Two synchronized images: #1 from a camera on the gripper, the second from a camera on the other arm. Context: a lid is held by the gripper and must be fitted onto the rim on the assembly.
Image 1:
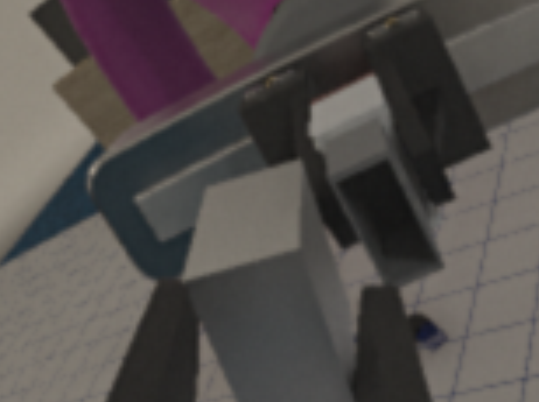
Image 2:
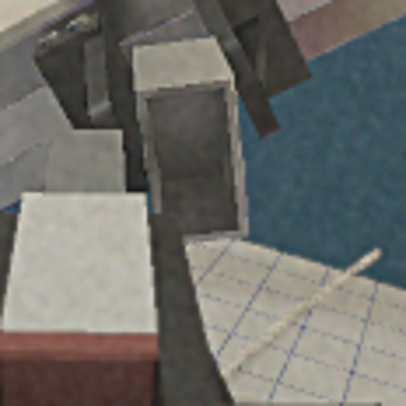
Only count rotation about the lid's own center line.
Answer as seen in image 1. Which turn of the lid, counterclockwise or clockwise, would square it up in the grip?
clockwise
